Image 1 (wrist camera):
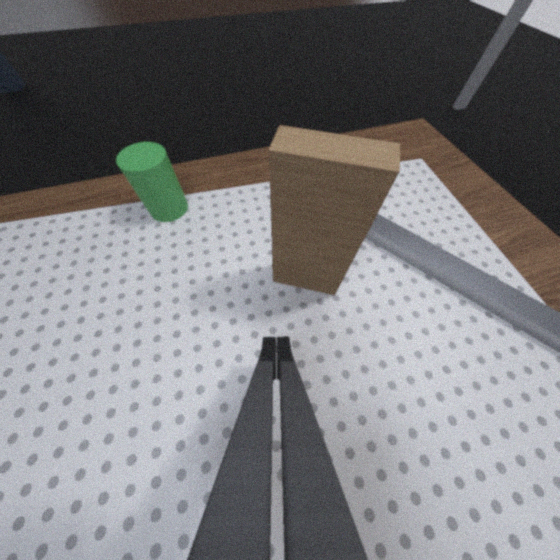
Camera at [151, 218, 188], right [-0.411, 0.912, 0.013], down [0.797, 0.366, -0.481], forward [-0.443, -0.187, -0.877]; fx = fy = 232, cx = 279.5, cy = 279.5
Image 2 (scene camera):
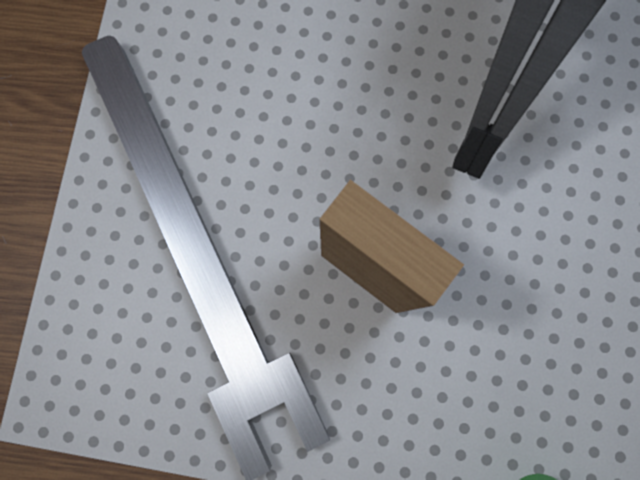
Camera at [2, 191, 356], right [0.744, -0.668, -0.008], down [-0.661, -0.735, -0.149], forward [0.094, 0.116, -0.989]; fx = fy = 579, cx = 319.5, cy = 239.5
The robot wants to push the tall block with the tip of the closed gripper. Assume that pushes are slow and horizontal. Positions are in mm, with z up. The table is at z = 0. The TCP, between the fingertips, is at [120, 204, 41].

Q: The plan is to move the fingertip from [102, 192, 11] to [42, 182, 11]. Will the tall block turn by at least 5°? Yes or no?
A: Yes
